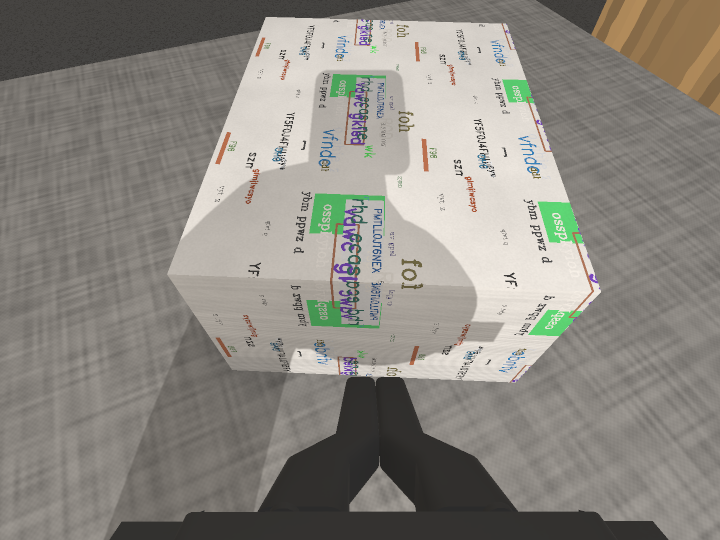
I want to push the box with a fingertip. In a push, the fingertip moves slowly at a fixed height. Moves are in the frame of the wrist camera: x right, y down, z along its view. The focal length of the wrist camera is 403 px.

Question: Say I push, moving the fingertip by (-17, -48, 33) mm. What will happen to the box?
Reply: It slides, and turns clockwise by about 5° (seen from above).

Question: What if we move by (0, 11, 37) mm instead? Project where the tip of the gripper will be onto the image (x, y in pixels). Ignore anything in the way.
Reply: (371, 394)

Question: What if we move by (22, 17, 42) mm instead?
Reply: (424, 404)

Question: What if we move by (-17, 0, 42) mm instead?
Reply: (330, 362)

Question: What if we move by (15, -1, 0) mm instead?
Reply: (424, 390)

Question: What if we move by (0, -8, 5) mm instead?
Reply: (374, 365)

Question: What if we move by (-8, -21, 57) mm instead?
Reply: (352, 306)

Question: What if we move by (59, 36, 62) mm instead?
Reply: (499, 430)
